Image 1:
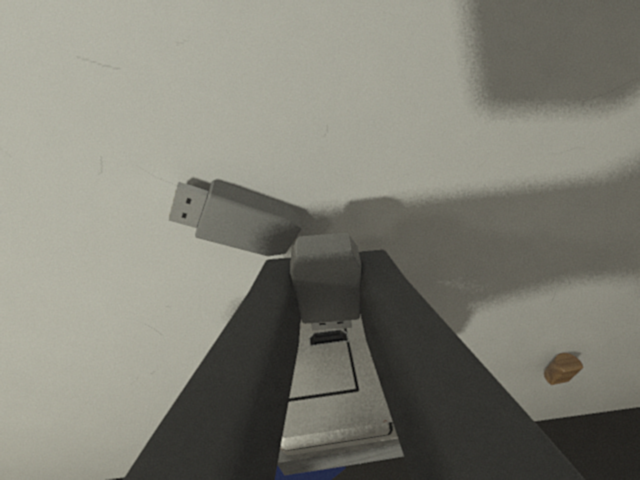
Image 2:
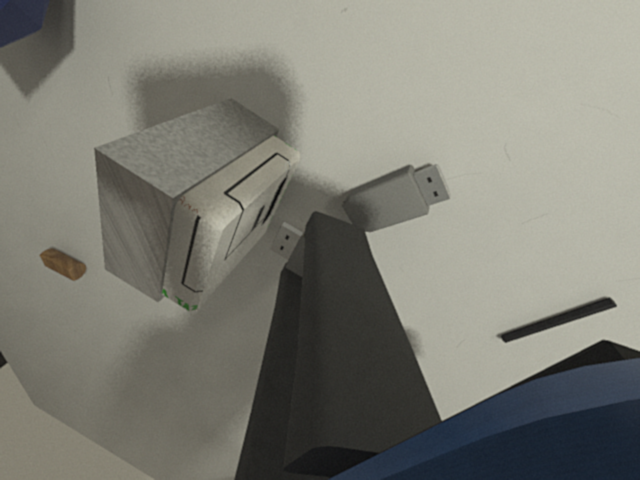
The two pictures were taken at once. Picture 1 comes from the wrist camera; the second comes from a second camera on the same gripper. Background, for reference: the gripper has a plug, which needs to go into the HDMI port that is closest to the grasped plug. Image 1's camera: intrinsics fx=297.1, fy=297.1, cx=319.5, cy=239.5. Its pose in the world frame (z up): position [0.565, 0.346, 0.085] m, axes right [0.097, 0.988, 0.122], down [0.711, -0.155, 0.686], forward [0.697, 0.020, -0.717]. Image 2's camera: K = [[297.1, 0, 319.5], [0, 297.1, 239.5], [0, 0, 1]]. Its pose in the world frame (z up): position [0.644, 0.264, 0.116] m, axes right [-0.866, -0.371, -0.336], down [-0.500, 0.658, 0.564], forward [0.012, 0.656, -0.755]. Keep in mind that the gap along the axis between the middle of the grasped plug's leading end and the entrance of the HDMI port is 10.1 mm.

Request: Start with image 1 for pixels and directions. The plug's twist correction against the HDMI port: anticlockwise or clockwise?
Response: The twist correction is anticlockwise.
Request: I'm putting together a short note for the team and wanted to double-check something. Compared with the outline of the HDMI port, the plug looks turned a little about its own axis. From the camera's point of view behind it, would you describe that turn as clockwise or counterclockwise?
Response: Clockwise
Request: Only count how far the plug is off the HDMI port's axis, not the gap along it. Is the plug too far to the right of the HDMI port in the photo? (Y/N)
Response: Y
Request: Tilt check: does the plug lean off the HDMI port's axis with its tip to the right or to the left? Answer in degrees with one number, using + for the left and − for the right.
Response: -3
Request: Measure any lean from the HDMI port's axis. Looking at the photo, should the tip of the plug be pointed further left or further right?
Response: It should be pointed further left.
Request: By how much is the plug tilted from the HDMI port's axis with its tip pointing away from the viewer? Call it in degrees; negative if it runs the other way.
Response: 0
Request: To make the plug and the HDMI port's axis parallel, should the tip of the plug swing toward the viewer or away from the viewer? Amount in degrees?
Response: 0°
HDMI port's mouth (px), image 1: (328, 337)
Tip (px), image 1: (331, 323)
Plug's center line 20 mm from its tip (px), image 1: (328, 290)
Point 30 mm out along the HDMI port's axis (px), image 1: (327, 290)
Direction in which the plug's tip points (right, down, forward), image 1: [0.08, 0.71, 0.70]
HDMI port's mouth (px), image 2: (257, 218)
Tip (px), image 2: (277, 234)
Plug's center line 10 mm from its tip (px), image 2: (298, 247)
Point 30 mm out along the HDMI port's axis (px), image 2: (320, 258)
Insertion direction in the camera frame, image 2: [-0.84, -0.54, -0.03]
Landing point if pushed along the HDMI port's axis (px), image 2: (256, 221)
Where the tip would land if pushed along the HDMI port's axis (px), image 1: (331, 337)
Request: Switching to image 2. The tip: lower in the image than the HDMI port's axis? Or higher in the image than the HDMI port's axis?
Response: Lower
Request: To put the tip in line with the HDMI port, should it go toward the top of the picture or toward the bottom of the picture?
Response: Up
